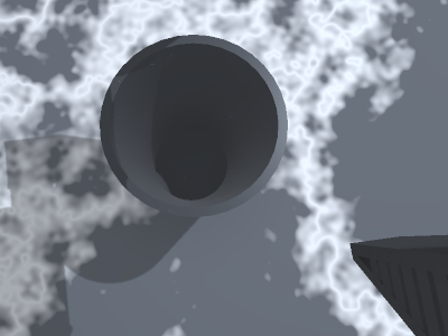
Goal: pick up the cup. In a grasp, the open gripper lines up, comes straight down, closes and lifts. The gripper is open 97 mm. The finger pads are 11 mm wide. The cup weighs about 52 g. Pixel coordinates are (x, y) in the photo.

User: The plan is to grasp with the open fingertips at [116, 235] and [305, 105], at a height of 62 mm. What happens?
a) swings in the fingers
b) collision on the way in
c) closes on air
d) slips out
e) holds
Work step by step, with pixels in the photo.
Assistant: Way in: clear.
The fingers overlap it by 21 mm from their tips.
Width at the pads: 66 mm
Once gripped, the pads press on it about 5° from head-on.
Weight: about 52 g
Center of mass: [192, 150], 16 mm horizontally from the middle of where it's gripped
The pads can hold that.
Answer: e
